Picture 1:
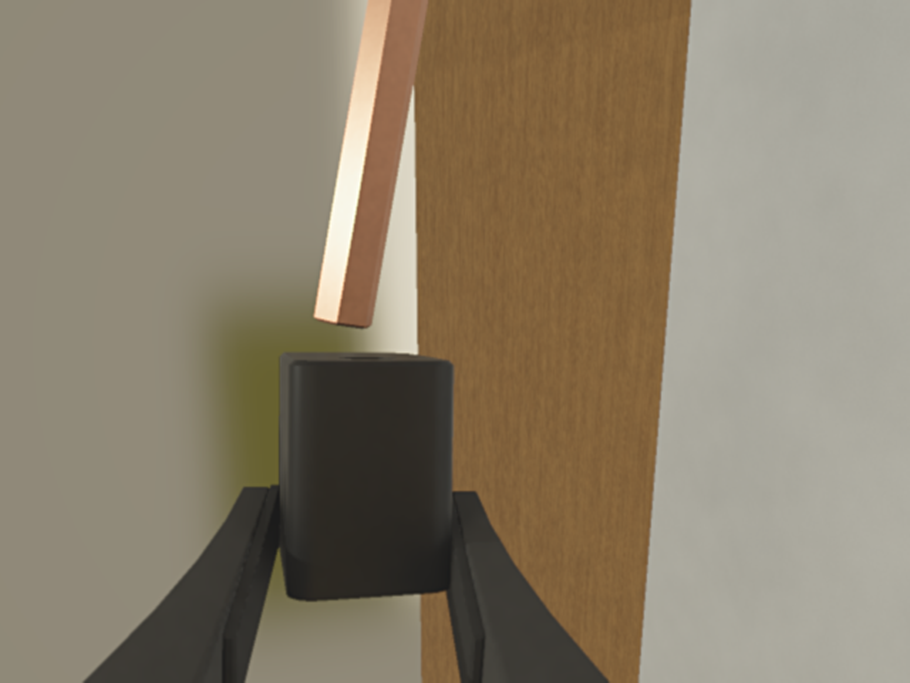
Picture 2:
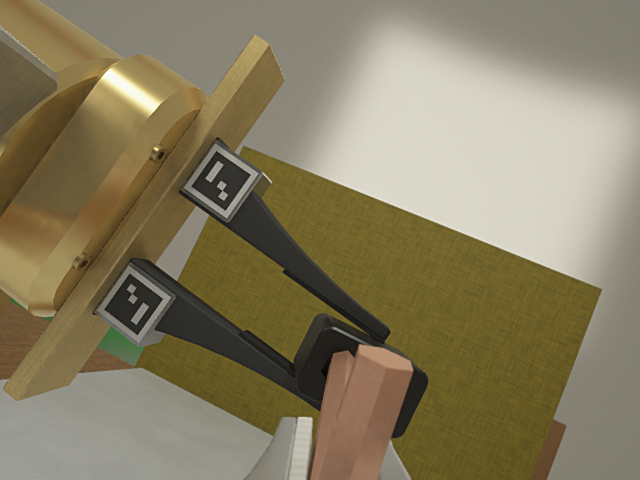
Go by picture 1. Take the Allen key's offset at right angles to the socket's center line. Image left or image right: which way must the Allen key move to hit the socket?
Image right
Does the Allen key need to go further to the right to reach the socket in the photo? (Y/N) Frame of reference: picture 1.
Y
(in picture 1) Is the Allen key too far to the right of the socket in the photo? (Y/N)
N
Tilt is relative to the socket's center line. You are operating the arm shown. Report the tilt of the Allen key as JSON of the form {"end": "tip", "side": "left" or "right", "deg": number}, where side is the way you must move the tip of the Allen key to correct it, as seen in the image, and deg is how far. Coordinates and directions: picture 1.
{"end": "tip", "side": "right", "deg": 9}
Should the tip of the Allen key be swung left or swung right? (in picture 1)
It should be swung right.
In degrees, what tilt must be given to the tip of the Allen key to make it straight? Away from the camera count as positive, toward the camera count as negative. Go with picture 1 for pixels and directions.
-4°
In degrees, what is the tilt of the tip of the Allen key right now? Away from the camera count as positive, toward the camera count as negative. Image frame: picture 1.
+4°
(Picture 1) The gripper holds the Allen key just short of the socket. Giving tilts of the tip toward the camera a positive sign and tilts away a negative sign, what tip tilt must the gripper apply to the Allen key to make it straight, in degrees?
+4°
